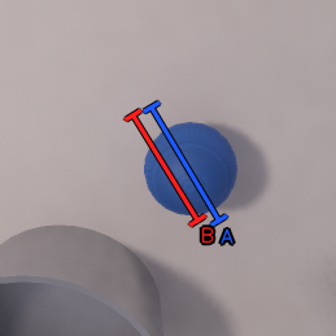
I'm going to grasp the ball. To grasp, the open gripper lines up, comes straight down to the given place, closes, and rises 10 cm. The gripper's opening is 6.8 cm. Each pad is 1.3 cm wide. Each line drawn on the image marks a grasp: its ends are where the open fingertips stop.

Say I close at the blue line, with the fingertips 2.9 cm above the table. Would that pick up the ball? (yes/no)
yes
